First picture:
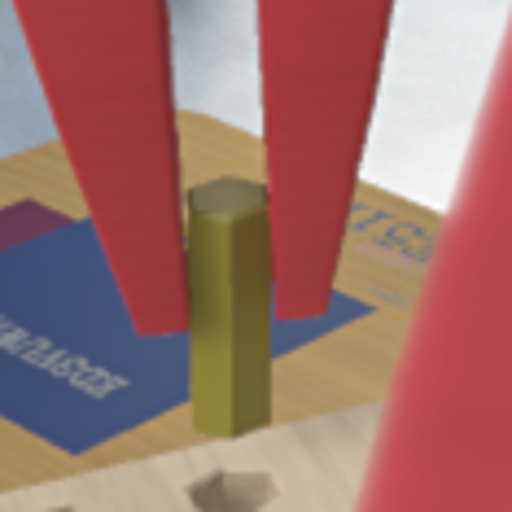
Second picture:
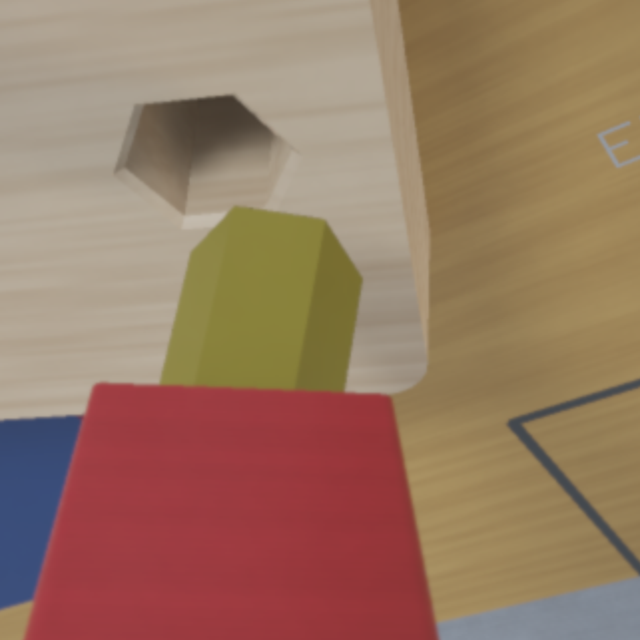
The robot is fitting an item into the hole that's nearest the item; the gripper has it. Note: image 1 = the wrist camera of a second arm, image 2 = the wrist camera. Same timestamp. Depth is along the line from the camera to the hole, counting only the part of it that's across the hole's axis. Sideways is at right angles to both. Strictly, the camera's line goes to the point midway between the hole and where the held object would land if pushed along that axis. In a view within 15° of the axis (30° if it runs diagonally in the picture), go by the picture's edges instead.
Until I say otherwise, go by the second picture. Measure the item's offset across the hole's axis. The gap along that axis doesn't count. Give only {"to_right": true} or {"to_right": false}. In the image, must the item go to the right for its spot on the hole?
{"to_right": false}
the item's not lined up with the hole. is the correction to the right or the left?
to the left
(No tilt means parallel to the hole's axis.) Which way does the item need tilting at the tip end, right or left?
Left
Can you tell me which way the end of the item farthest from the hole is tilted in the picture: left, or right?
Left
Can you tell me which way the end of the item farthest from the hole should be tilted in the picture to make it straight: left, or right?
Right
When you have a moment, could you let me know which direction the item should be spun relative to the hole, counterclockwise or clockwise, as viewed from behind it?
Counterclockwise
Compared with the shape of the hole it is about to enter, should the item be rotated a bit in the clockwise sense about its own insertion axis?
No
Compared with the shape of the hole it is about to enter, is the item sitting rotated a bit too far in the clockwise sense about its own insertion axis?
Yes
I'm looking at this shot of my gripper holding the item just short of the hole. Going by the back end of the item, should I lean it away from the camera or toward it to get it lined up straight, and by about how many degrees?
Toward the camera, 2°
